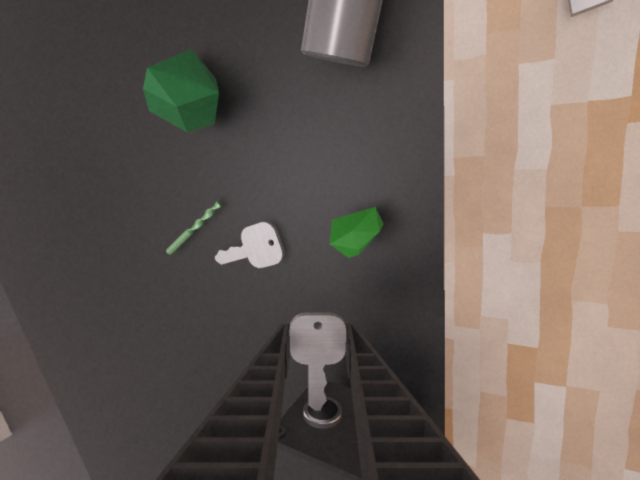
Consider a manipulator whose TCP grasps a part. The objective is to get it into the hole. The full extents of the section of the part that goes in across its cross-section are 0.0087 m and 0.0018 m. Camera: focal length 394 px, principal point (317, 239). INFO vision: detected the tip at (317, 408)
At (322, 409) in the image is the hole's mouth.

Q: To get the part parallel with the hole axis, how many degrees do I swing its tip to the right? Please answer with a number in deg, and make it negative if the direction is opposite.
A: 0
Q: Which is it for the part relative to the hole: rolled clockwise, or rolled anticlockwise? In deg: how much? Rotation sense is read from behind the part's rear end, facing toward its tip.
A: Anticlockwise, 28°
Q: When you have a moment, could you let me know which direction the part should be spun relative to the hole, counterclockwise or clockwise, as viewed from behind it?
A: Clockwise
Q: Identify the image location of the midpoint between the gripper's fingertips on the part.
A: (317, 335)
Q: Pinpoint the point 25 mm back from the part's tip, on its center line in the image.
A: (317, 364)
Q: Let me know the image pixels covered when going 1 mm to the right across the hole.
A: 2.1
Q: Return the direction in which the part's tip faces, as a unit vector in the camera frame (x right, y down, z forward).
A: [0.00, 0.95, 0.30]
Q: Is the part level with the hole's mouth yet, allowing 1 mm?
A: Yes
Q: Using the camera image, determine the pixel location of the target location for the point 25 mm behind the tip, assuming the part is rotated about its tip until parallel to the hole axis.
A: (317, 363)
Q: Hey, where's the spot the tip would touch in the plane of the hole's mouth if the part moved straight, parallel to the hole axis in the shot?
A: (317, 409)
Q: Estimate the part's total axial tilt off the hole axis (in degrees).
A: 1°
